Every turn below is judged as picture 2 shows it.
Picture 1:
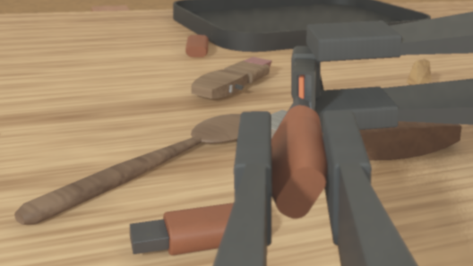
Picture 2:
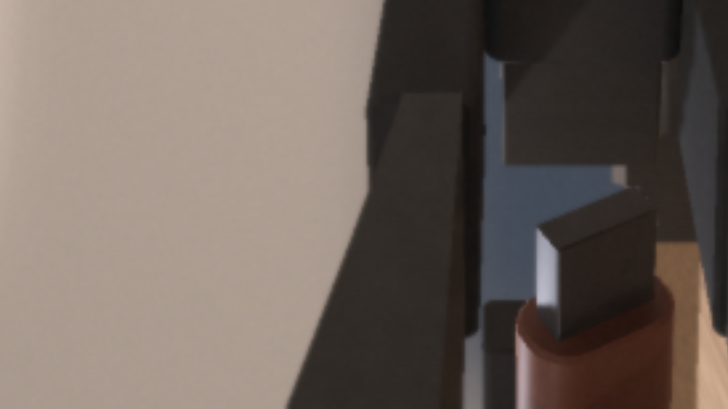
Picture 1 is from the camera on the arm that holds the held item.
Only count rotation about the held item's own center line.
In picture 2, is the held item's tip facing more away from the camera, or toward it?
toward

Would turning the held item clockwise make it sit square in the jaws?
yes

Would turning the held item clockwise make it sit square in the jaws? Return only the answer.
yes
